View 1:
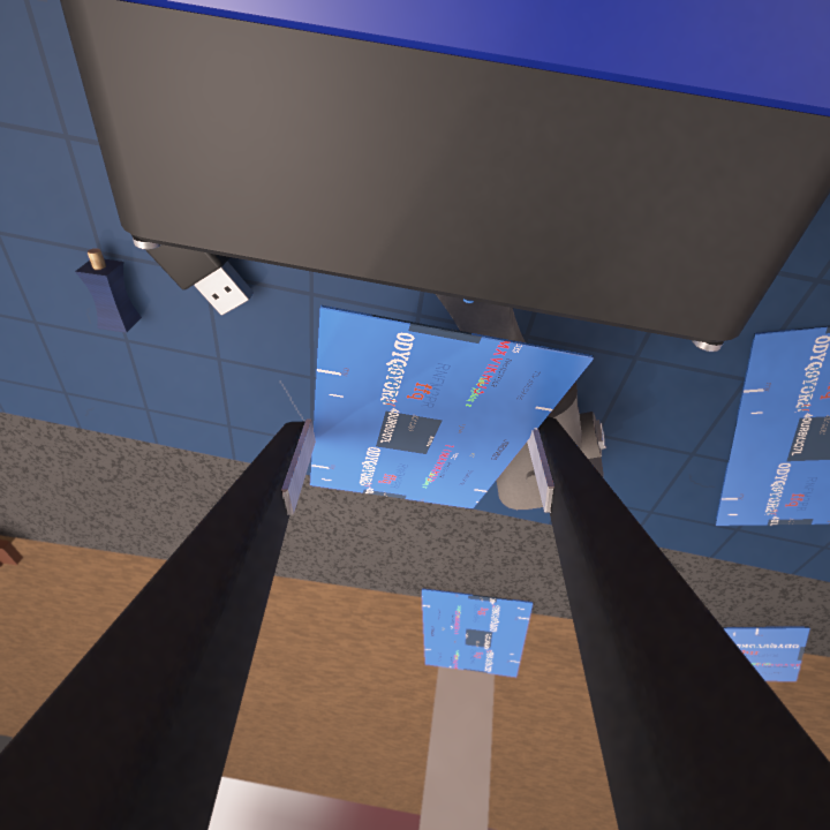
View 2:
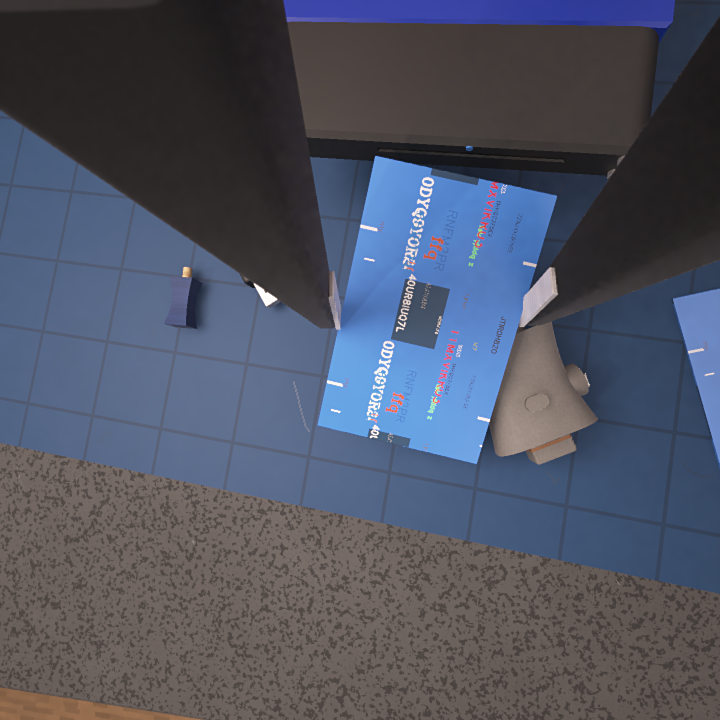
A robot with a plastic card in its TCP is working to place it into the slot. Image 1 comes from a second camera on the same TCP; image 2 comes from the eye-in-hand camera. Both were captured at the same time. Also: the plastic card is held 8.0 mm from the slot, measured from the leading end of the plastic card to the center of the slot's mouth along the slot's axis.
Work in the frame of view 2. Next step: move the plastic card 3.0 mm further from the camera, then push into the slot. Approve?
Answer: Not yet. Swing the plastic card's tail end 7° to the right and 15° nearer to the camera, pivoting on its tip. Roll it 7° anticlockwise, as seen from its tail end. Then make that move, and guide it straight in.

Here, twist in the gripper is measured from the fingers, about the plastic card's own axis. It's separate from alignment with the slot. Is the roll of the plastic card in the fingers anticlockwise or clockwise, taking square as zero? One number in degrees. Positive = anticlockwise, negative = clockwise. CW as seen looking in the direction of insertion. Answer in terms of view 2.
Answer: 4
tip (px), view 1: (461, 332)
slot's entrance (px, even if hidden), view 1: (470, 287)
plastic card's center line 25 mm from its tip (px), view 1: (433, 399)
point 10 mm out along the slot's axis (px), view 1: (461, 332)
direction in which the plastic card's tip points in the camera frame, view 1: [0.19, -0.49, -0.85]
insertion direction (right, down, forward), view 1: [0.11, -0.72, -0.68]
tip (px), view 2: (465, 175)
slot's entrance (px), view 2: (468, 154)
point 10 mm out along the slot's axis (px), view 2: (464, 186)
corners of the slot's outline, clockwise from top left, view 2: (382, 148), (560, 159), (559, 161), (382, 150)
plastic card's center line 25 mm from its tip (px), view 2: (443, 261)
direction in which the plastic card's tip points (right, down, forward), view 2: [0.22, -0.95, -0.22]
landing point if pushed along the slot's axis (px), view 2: (469, 149)
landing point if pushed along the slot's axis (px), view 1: (469, 295)
